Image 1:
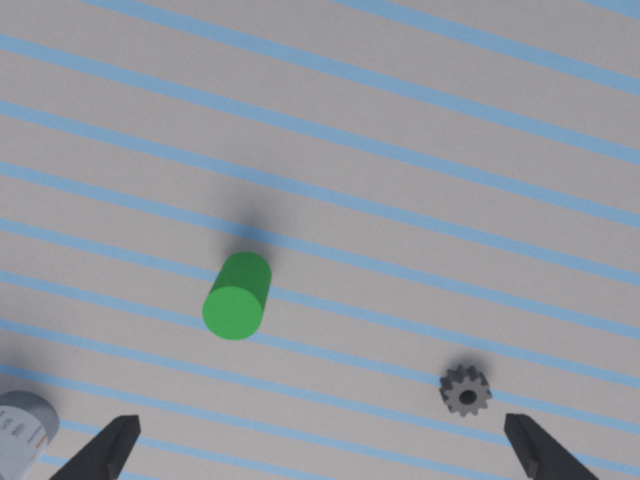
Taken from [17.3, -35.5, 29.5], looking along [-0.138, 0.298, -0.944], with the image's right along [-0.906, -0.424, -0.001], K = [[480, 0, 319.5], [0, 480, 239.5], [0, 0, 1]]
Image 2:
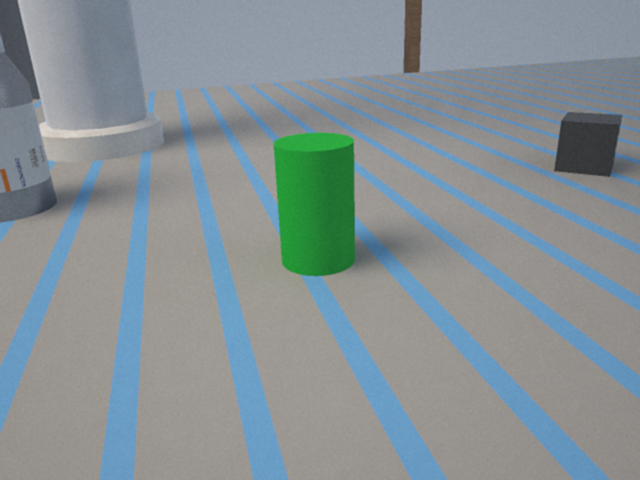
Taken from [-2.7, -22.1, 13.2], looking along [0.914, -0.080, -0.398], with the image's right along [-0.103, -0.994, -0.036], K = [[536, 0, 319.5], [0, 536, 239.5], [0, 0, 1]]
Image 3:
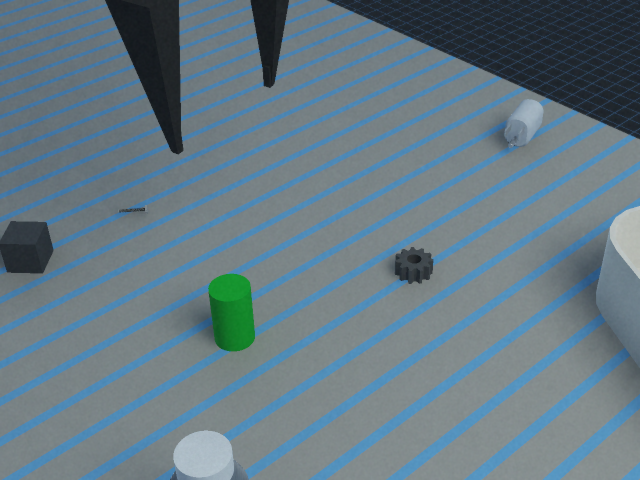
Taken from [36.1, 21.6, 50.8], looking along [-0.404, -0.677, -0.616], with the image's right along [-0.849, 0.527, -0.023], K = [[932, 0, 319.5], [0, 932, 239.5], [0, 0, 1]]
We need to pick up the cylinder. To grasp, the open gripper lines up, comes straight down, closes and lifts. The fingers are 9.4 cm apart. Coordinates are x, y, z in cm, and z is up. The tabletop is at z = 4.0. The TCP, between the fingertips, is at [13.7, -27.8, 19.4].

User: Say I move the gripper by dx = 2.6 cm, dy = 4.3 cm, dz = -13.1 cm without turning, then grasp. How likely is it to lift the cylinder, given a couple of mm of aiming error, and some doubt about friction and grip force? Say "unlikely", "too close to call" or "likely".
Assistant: likely

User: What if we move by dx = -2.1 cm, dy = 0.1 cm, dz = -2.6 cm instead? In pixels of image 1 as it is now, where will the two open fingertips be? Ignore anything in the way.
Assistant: [232, 392] and [530, 391]

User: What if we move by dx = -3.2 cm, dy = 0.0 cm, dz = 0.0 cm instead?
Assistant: [255, 463] and [606, 462]
